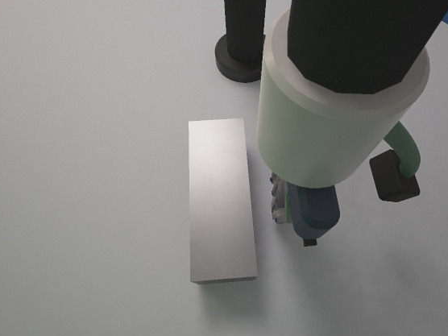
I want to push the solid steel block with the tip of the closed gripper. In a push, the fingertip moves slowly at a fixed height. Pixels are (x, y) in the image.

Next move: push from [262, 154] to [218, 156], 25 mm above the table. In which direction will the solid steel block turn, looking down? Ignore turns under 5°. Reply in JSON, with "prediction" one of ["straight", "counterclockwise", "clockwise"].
{"prediction": "counterclockwise"}
